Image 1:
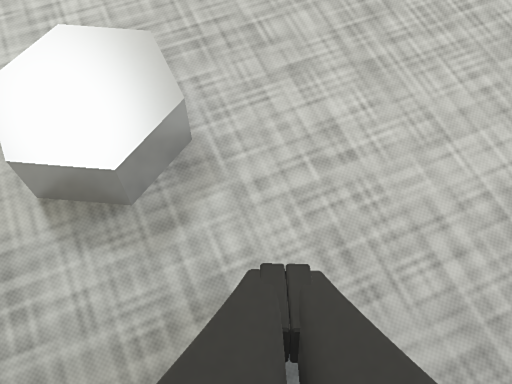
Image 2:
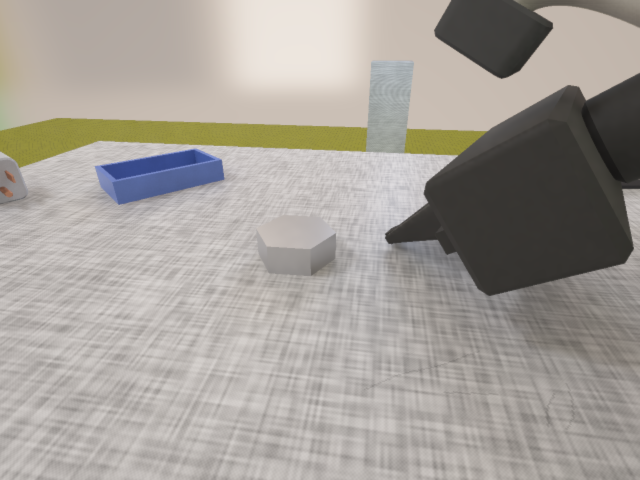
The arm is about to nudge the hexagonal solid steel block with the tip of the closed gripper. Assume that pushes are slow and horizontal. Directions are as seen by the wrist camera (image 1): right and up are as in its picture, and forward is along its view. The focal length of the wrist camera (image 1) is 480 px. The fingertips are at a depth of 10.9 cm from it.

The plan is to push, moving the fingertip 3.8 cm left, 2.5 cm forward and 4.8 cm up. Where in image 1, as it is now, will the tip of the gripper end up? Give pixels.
[143, 89]

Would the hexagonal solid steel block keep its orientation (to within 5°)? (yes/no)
no
